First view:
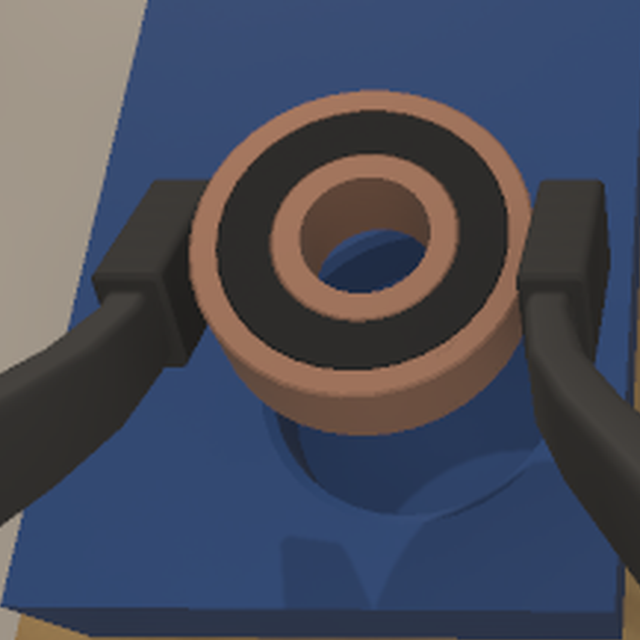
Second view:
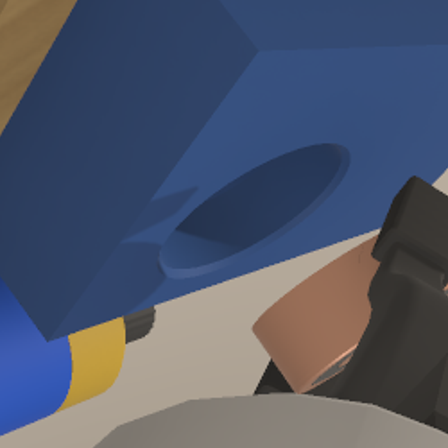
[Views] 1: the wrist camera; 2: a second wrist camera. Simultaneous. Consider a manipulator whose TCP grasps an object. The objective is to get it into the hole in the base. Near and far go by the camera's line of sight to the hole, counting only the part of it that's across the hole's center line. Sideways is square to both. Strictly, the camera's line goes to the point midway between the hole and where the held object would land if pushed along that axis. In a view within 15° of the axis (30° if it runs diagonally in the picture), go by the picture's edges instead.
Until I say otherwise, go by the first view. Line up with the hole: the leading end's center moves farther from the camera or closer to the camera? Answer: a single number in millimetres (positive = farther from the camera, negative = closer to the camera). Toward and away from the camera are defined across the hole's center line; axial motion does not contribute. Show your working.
The first view: leading end at (378, 283), hole at (419, 366)
The second view: leading end at (341, 274), hole at (260, 211)
Let g be the gap along the axis, d the offset away from the first view's camera, and s the offset to the right in the first view
s ≈ 0.4 mm
In the first view it looks 9.6 mm out along the axis: 0.34 g + 0.94 d = 9.6
In the second view it looks 15.6 mm out along the axis: 0.94 g + 0.08 d + 0.32 s = 15.6
Solving: g = 16.1 mm, d = 4.4 mm
Answer: -4.4
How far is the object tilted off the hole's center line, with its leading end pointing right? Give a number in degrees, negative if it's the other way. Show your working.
Leading end at (378, 283)
10 mm back along its center line: (368, 243)
If it were straight, that would be at (358, 246)
The difference has a component of 9.7 px right
At about 10.77 px/mm, that's 9.7 / 10.77 = 0.9 mm
Its tail end leans asin(0.9 / 10) = 5° that way, so its leading end points left
Answer: -5
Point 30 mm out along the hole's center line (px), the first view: (366, 270)
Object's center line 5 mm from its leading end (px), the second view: (358, 299)
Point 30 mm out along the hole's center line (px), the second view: (370, 356)
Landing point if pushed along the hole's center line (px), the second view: (284, 199)
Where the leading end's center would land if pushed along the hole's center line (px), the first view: (404, 332)
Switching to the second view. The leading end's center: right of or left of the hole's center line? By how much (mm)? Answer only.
4.2 mm right
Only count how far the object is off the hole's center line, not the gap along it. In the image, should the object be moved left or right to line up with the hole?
Left
